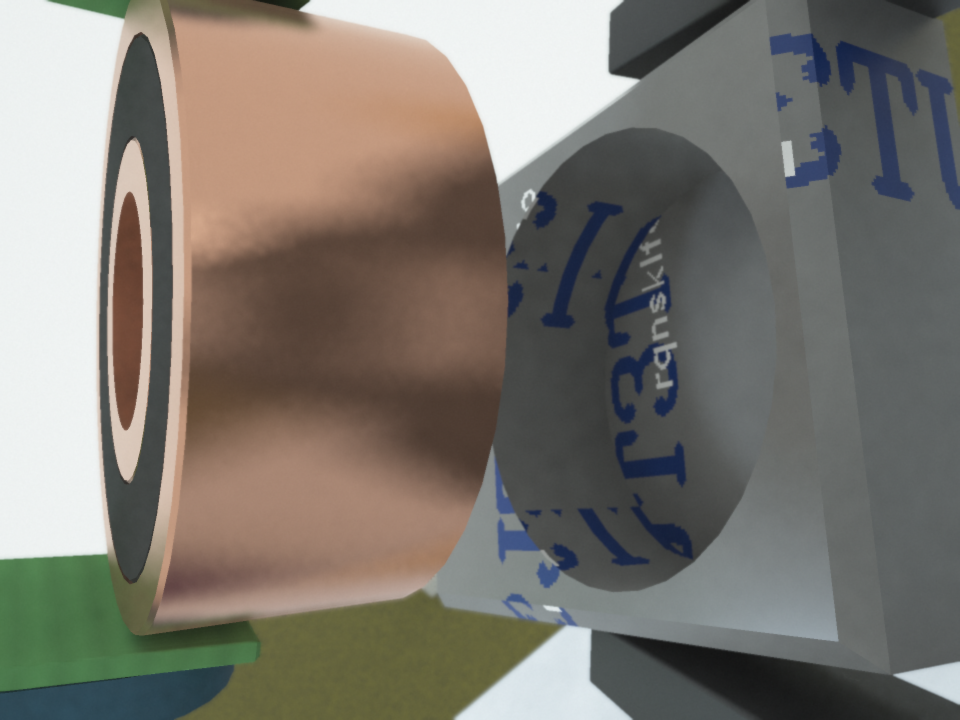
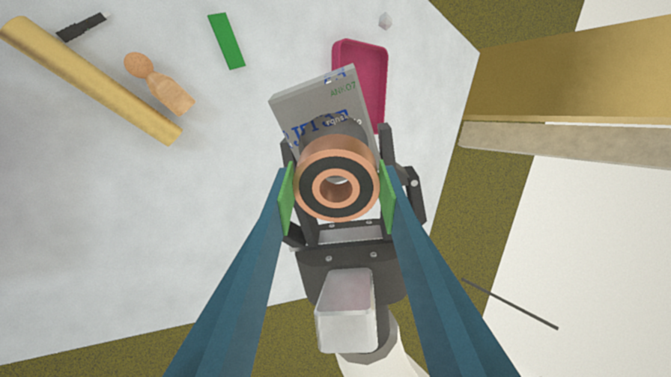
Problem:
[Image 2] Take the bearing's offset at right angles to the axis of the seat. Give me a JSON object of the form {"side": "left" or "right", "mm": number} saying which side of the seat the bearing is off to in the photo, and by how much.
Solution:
{"side": "right", "mm": 2.1}
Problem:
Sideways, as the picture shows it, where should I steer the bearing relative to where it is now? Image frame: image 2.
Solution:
Further left
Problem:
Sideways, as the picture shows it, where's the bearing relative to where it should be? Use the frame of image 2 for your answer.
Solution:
Too far right
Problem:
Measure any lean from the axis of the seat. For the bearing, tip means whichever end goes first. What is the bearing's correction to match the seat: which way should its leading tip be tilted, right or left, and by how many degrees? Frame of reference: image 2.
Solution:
Left, 3 degrees
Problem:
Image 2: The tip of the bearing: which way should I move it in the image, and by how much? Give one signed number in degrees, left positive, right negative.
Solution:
3°
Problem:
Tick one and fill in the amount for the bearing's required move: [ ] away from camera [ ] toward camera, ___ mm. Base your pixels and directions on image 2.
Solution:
Toward camera, 2.6 mm
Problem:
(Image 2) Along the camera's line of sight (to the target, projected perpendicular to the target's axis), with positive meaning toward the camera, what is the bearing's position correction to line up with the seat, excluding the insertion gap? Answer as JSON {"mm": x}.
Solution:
{"mm": 2.6}
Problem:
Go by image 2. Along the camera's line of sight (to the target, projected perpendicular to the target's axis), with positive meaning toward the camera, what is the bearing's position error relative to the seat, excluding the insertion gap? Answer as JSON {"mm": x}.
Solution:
{"mm": -2.6}
